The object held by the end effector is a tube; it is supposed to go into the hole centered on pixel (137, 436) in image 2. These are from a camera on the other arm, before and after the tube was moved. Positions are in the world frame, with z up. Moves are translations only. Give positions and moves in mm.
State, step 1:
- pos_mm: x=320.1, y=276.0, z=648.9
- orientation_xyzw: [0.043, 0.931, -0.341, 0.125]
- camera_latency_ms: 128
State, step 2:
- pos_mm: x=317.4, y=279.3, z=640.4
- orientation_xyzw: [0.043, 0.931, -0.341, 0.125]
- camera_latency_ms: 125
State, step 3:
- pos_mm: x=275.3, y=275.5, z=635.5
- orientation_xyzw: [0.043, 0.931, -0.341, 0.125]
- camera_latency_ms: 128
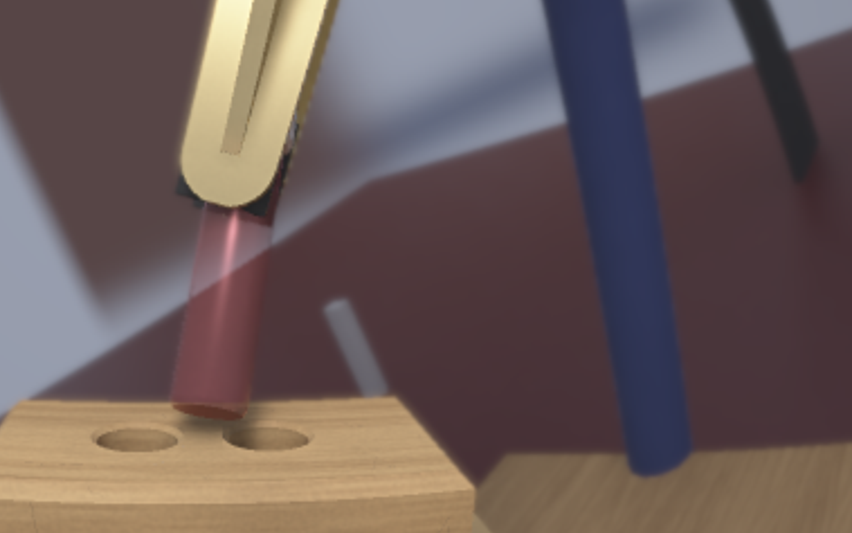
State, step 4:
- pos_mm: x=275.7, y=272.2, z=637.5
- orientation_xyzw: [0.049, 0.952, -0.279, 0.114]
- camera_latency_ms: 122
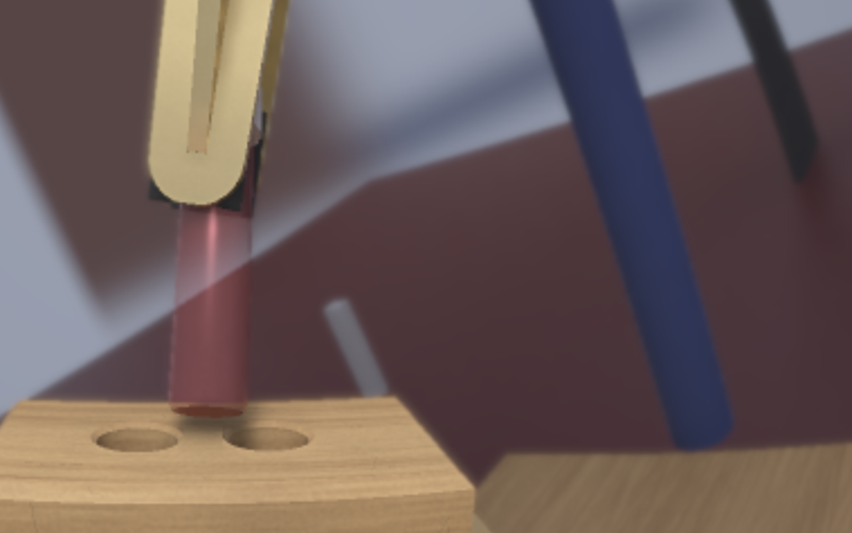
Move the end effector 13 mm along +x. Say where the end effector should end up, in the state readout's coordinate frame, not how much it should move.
x=288.7, y=272.2, z=637.5
